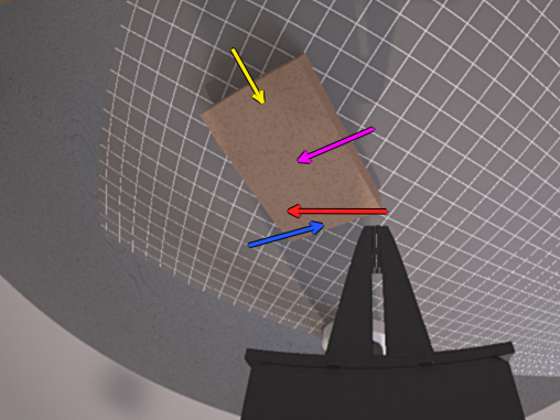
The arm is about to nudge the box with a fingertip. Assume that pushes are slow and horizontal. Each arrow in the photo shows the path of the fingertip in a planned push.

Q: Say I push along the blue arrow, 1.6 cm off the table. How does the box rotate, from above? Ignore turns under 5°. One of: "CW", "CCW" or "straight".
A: CCW

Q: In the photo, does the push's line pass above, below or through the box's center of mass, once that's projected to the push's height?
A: Below it

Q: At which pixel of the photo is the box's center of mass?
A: (294, 157)

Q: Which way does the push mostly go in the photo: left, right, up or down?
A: right
